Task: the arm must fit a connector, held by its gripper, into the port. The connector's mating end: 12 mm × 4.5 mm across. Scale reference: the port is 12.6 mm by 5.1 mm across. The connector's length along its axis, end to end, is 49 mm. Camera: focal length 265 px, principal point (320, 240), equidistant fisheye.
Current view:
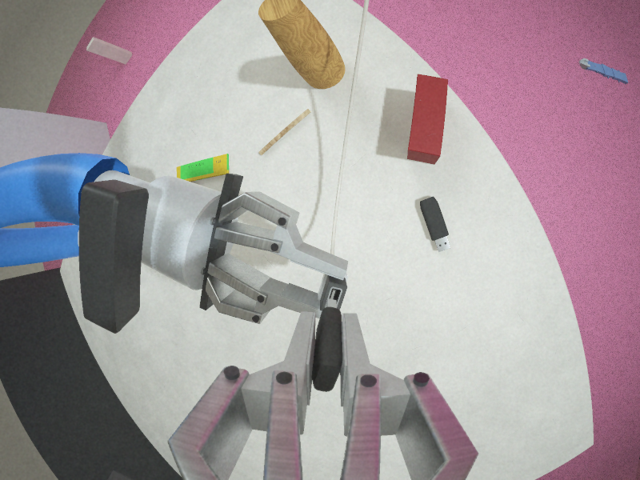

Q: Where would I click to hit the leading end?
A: (329, 309)
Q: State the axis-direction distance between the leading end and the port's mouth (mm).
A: 13.8 mm
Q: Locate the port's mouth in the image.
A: (333, 299)
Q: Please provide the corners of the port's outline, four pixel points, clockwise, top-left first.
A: (332, 287), (341, 290), (334, 309), (326, 307)
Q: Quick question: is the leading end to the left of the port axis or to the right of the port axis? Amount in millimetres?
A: left, 2.7 mm
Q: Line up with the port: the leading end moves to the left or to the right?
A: right
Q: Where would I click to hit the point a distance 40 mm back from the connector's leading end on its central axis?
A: (327, 361)
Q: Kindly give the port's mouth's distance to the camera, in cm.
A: 14.8 cm
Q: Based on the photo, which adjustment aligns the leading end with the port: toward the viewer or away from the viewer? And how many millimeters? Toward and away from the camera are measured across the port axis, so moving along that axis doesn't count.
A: away, 1.1 mm
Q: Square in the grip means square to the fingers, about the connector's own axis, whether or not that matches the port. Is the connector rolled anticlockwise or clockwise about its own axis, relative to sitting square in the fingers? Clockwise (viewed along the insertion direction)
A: clockwise
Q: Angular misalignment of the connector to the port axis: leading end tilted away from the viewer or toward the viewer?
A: toward
